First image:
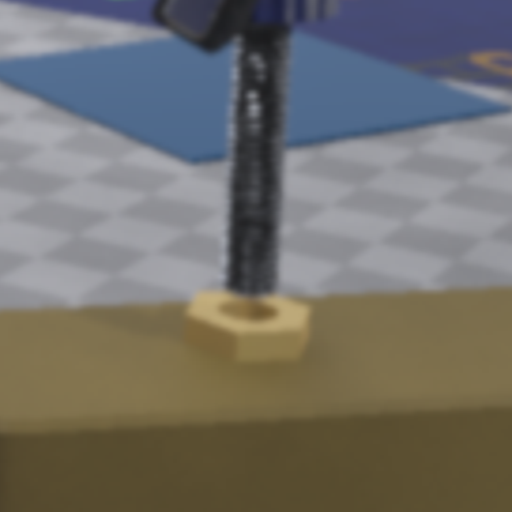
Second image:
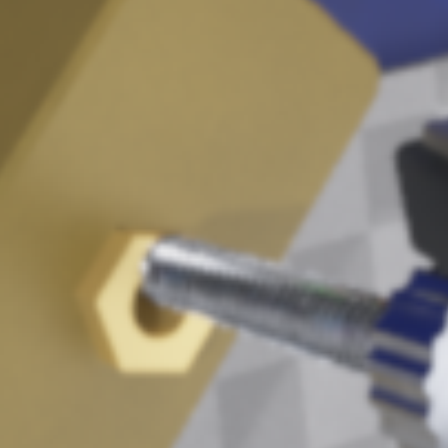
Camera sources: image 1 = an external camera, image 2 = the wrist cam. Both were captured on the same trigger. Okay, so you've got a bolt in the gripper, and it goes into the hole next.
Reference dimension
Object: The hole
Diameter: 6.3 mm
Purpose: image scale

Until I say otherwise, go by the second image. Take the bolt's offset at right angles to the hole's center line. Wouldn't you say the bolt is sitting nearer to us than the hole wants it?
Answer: Yes
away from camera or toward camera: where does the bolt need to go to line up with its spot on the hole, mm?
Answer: away from camera, 3.7 mm
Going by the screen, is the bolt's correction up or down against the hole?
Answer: The correction is down on the screen.
